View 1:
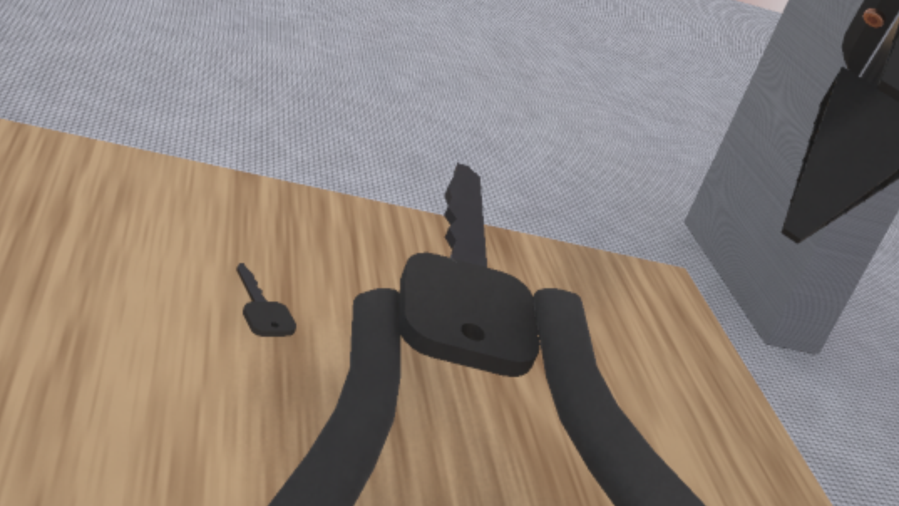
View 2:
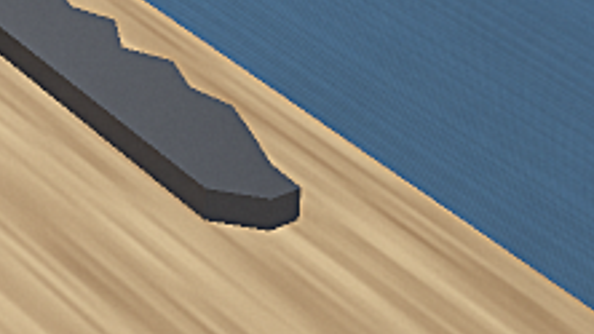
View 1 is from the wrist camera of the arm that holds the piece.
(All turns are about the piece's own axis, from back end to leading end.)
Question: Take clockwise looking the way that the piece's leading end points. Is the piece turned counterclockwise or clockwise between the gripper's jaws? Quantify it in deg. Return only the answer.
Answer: Clockwise, 17°
